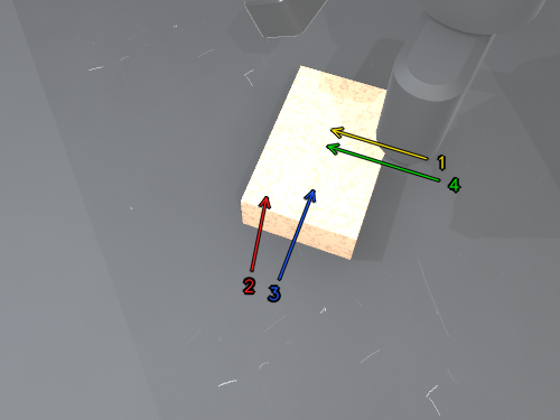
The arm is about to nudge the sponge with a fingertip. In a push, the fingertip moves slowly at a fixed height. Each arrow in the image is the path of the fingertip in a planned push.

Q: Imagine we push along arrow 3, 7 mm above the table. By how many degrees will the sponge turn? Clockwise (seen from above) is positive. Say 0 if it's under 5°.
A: 0
